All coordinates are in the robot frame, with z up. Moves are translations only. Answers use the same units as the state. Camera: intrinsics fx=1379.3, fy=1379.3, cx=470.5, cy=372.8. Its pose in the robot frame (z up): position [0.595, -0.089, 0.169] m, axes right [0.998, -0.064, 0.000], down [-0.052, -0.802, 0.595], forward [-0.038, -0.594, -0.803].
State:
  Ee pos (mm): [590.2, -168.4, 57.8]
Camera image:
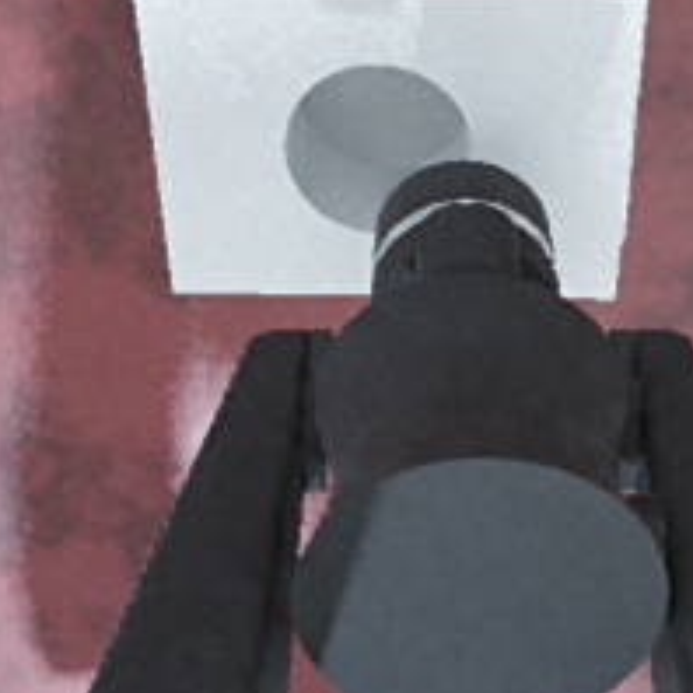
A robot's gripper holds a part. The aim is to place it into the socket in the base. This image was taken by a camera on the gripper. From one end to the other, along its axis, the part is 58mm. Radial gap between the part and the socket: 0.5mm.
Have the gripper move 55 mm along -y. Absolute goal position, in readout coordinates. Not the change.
[590.2, -223.4, 57.8]
